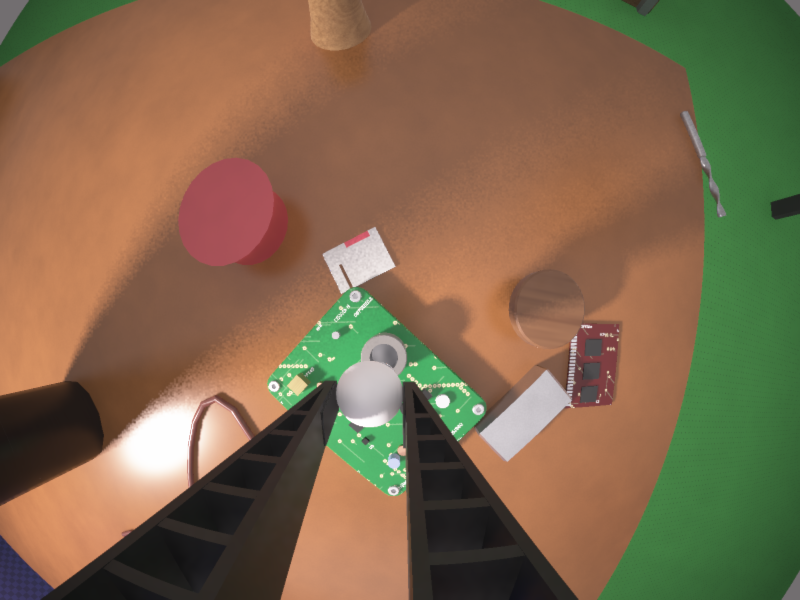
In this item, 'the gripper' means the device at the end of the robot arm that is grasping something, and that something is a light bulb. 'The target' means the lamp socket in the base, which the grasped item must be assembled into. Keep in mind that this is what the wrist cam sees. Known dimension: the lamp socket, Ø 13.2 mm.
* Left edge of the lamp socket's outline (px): [369, 357]

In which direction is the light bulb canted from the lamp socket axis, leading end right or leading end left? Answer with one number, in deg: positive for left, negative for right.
-6

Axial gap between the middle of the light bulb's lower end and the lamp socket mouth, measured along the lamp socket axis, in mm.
Hard to tell from nearly end-on: roughly 12 to 30 mm. A side view would settle it.
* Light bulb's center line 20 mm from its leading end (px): [372, 389]
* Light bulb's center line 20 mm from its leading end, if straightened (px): [378, 387]
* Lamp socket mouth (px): [383, 357]
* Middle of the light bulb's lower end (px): [381, 376]
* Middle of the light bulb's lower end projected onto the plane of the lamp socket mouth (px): [384, 366]

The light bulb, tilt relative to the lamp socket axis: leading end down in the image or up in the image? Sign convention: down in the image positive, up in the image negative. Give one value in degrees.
-2

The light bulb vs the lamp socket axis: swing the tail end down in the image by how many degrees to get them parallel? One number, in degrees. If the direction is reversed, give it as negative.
-2

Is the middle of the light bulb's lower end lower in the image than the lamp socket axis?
Yes

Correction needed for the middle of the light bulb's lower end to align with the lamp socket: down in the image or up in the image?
Up
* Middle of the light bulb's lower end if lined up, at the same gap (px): [380, 366]
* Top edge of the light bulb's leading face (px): [381, 362]
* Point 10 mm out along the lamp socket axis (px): [382, 361]
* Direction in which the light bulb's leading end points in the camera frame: [0.10, -0.01, 0.99]
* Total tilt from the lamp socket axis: 6°
